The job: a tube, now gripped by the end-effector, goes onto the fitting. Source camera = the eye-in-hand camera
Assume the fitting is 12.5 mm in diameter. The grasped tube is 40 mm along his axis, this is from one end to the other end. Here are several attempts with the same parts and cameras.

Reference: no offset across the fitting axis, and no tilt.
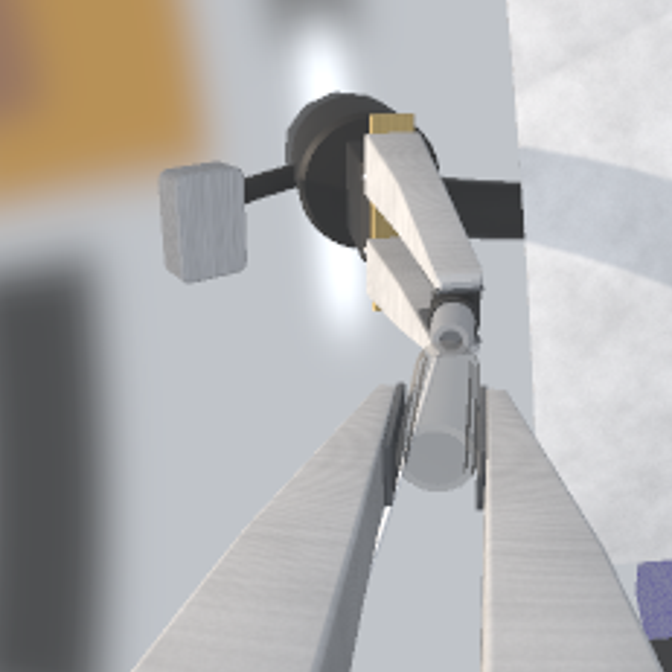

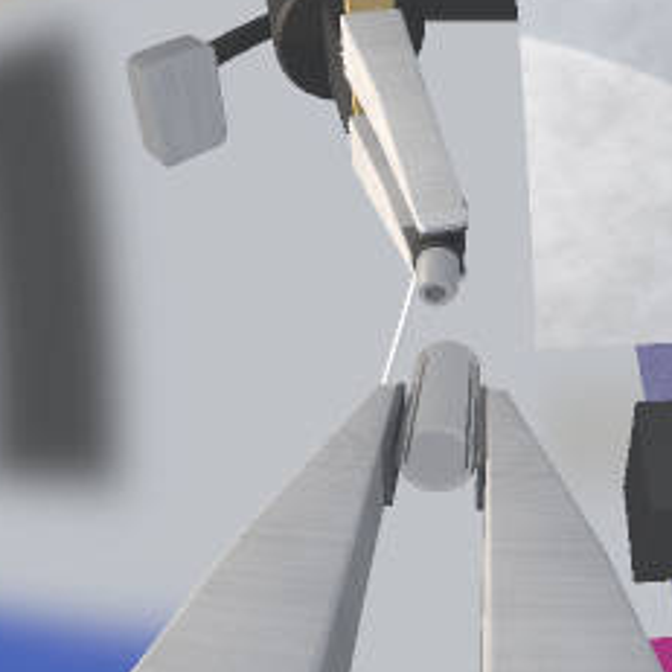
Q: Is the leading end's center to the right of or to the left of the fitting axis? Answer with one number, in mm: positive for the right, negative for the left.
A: 4
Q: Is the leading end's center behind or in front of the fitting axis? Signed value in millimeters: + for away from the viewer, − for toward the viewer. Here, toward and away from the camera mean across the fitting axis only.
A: 0
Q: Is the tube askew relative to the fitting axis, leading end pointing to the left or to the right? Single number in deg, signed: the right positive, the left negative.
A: 2.1
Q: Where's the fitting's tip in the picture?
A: [435, 293]
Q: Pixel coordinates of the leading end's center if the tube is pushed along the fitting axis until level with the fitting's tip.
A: [451, 294]

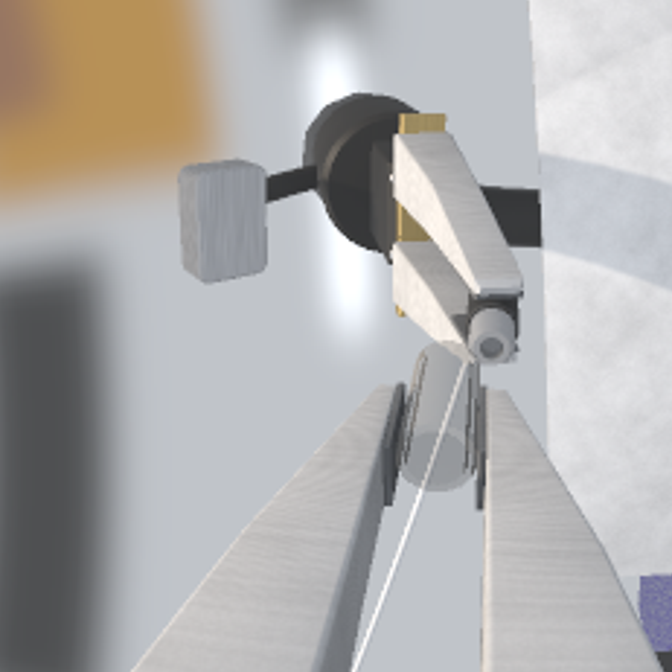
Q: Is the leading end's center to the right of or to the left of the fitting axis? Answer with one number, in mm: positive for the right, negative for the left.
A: -11
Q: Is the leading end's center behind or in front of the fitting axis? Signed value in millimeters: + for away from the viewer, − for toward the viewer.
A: 3
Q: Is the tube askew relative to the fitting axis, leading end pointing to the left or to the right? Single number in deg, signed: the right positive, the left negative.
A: -0.9
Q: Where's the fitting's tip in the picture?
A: [491, 348]
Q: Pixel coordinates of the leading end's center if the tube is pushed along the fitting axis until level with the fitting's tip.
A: [450, 353]

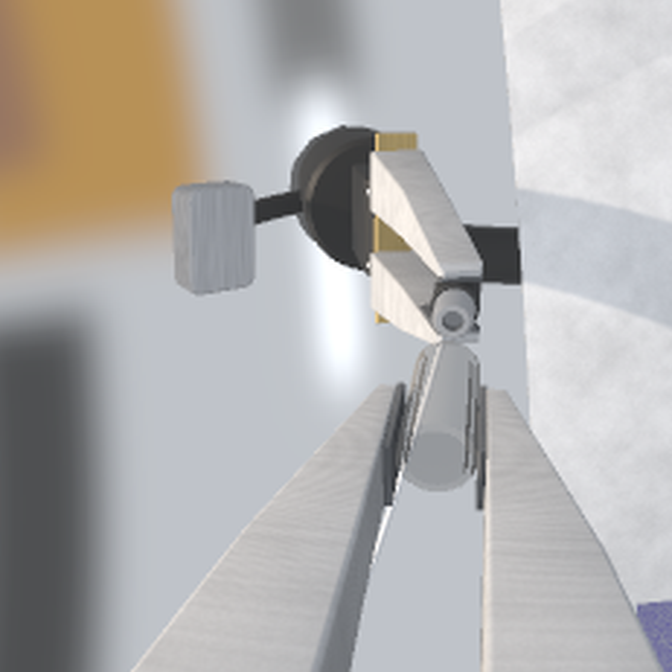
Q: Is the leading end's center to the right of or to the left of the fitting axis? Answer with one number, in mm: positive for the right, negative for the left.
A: 1
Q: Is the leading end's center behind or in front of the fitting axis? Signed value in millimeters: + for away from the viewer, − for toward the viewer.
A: 3
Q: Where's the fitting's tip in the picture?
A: [452, 321]
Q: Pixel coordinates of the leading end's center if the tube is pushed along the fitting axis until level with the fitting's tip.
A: [453, 331]

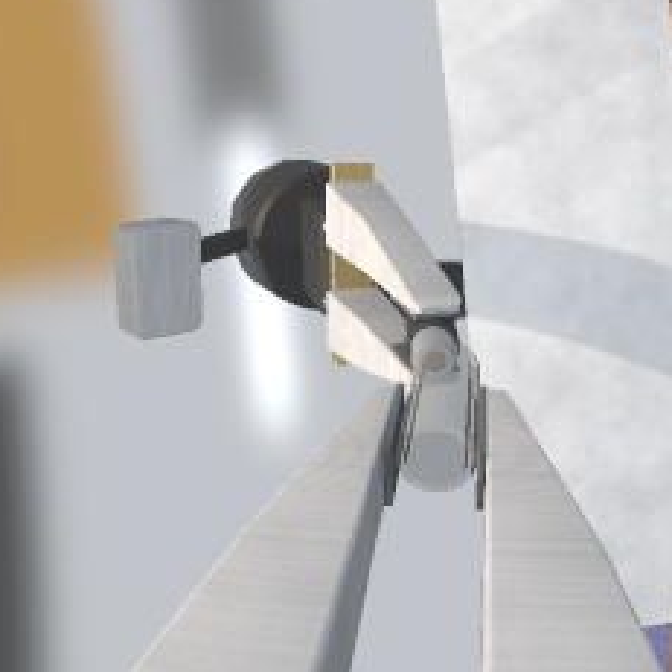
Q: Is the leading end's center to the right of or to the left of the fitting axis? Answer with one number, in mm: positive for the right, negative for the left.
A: 3
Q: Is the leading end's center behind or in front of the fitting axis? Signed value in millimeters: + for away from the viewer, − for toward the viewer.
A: -1
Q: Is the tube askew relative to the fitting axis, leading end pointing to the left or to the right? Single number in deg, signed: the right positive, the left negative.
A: 6.9
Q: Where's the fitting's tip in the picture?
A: [434, 361]
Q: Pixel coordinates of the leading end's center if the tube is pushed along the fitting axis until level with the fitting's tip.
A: [445, 355]

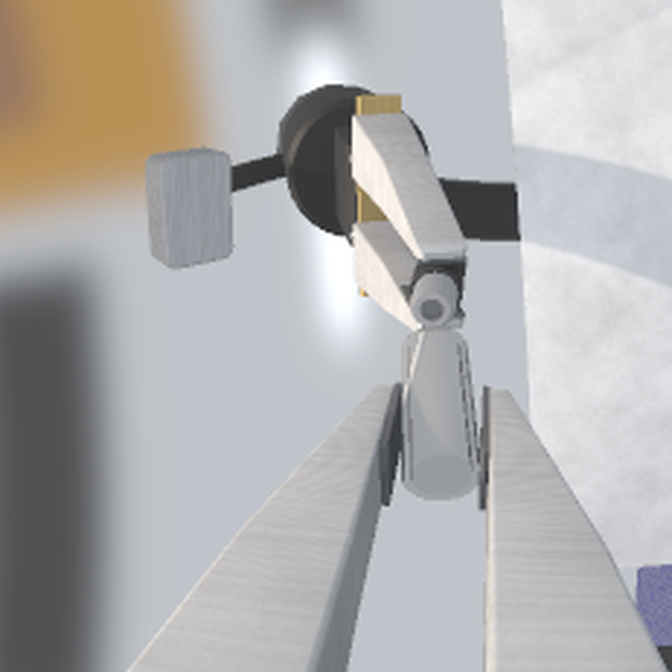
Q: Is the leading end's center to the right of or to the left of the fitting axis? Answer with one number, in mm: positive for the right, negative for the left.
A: 3
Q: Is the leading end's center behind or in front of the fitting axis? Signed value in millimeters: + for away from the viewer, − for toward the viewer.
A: 5
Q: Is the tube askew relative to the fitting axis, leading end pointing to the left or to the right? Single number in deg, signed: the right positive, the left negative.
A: -8.8
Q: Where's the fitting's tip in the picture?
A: [432, 310]
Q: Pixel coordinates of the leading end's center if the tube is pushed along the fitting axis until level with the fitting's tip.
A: [438, 327]
